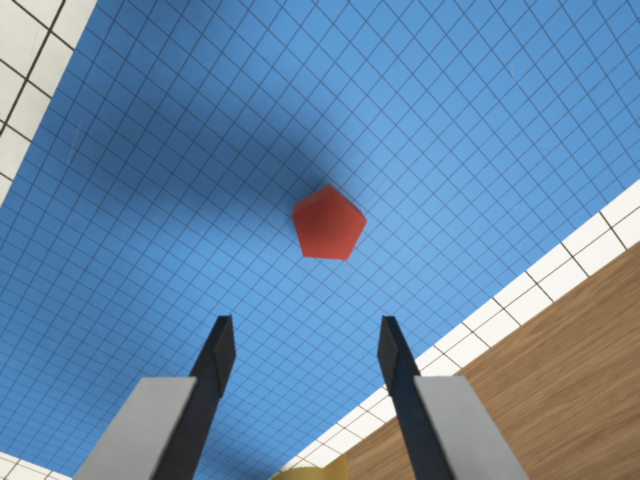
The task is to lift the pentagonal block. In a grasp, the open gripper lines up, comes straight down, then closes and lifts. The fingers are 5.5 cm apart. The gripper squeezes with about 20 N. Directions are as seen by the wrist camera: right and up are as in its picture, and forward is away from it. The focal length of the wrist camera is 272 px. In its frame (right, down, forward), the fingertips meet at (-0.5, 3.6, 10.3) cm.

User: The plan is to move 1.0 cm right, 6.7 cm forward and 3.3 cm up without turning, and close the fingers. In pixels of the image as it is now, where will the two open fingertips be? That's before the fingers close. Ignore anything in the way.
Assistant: (284, 244) and (372, 246)

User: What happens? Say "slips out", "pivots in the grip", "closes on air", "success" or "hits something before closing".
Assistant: success
